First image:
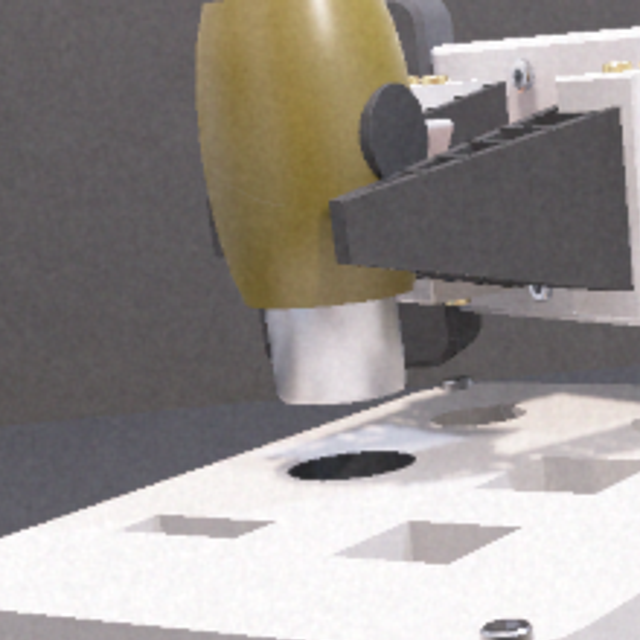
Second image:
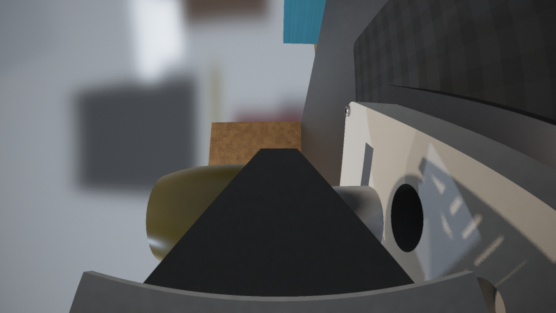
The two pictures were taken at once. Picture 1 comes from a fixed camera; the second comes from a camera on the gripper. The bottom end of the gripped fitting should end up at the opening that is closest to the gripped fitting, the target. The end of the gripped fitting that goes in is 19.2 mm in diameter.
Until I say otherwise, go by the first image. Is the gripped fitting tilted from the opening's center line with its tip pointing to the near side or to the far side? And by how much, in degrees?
0°
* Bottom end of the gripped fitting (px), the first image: (342, 392)
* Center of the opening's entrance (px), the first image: (352, 465)
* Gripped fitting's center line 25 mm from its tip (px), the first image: (320, 219)
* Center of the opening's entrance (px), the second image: (405, 218)
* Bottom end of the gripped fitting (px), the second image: (370, 220)
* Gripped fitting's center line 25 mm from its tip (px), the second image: (276, 223)
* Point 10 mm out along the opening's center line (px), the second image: (373, 220)
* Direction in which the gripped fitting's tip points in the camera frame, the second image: [1.00, 0.00, 0.00]
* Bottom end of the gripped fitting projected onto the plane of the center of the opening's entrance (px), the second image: (405, 218)
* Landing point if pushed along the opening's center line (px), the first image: (352, 465)
